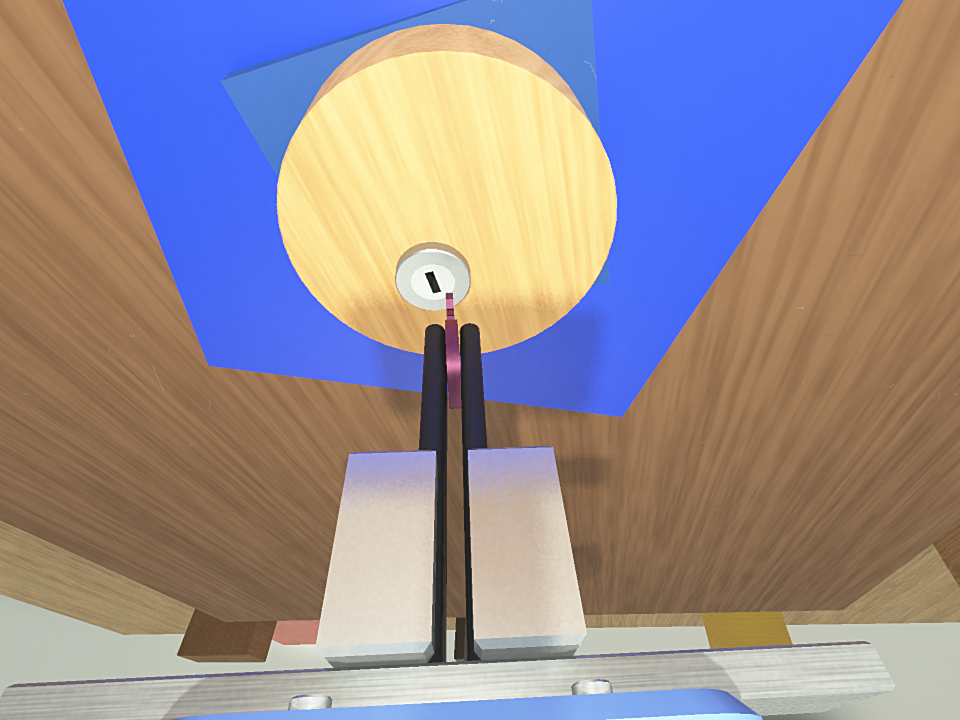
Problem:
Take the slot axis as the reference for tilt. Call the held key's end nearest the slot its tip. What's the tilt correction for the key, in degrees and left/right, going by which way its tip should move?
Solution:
1.7° right

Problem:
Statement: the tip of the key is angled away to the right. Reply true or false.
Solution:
false

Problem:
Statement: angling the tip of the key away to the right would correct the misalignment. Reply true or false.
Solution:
true

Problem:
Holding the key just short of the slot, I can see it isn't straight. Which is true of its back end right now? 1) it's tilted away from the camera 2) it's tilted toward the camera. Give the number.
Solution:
2

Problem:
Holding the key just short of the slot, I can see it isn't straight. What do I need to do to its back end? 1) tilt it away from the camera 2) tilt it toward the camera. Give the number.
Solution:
1

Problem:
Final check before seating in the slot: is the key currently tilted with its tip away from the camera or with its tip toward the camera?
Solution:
It is tilted with its tip 2.4° away from the camera.

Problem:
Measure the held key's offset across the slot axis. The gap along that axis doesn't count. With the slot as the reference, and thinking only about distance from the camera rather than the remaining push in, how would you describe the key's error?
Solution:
Closer to the camera than the target

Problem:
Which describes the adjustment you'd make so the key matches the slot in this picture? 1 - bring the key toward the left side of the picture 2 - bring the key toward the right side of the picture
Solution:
1

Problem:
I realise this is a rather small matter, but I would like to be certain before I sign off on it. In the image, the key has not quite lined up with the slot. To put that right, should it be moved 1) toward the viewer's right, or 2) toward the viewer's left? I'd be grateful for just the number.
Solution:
2

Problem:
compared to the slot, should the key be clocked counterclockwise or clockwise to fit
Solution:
counterclockwise
